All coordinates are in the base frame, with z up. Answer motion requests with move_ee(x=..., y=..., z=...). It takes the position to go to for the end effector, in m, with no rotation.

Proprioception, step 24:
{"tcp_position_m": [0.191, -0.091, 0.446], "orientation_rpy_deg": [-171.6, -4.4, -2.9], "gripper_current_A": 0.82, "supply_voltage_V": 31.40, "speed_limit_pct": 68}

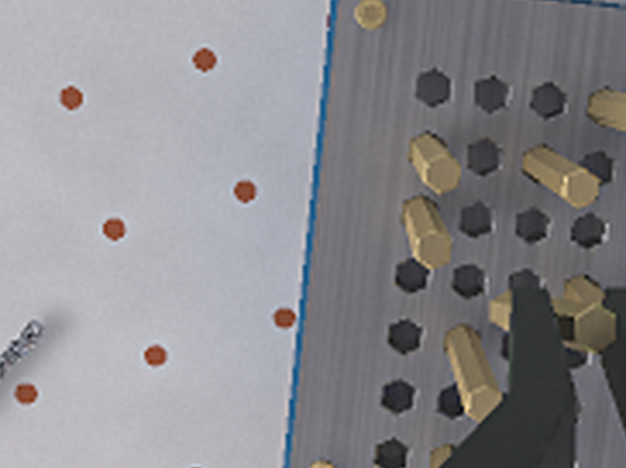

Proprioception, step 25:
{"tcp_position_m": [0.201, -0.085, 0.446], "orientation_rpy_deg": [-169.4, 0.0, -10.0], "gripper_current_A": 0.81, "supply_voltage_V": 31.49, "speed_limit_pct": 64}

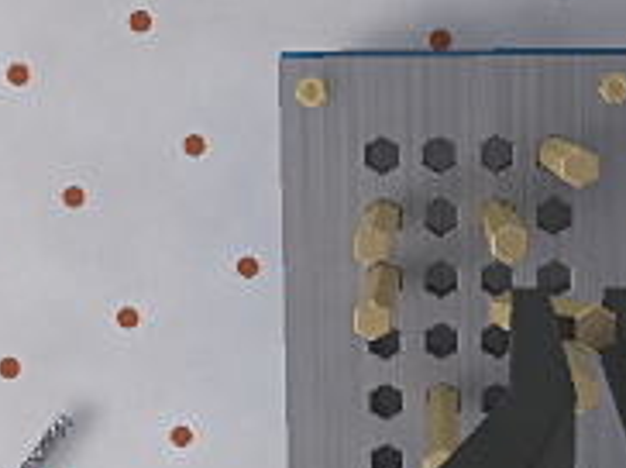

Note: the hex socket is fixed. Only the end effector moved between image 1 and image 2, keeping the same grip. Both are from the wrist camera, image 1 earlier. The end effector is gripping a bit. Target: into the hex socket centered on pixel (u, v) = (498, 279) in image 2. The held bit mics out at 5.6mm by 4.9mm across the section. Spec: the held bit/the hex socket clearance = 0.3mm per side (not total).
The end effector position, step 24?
[0.191, -0.091, 0.446]
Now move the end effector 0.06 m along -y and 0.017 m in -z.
move_ee(x=0.201, y=-0.145, z=0.429)
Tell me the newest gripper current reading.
0.81 A
